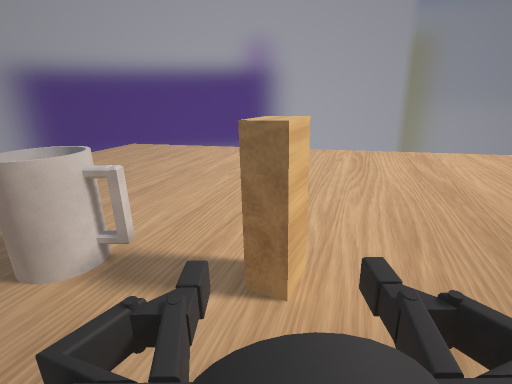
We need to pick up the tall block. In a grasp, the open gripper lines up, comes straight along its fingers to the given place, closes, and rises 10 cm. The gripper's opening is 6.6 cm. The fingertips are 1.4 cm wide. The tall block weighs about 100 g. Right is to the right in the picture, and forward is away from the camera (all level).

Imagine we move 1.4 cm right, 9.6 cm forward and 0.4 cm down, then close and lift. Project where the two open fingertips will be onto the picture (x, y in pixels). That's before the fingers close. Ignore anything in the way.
[247, 206] and [334, 204]

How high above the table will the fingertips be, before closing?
5.8 cm

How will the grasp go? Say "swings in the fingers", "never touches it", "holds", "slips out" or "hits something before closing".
hits something before closing

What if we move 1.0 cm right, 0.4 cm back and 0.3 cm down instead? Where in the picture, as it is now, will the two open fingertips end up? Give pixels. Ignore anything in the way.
[231, 287] and [386, 284]

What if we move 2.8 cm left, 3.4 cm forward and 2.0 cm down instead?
[172, 271] and [286, 269]

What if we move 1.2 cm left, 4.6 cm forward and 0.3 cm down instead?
[201, 237] and [312, 234]

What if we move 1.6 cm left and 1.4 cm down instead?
[177, 303] and [322, 300]

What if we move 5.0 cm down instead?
[217, 363] and [351, 361]

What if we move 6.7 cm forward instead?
[225, 217] and [325, 215]
